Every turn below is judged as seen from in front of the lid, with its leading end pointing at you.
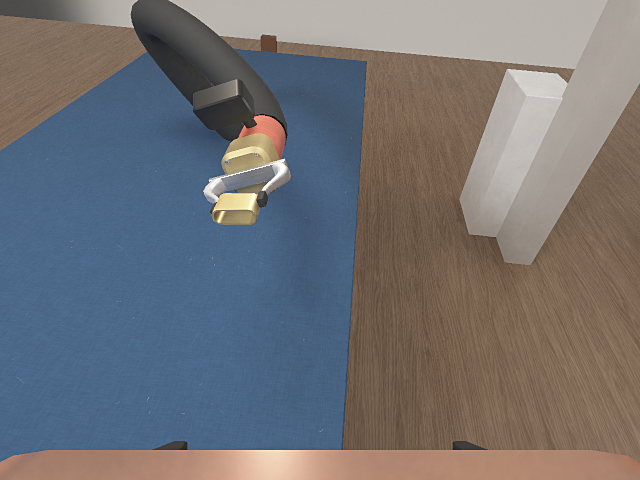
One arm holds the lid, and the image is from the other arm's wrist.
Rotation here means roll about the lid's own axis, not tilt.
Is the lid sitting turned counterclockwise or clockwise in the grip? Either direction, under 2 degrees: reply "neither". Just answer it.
Clockwise
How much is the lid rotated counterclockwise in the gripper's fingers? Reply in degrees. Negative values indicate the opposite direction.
-16
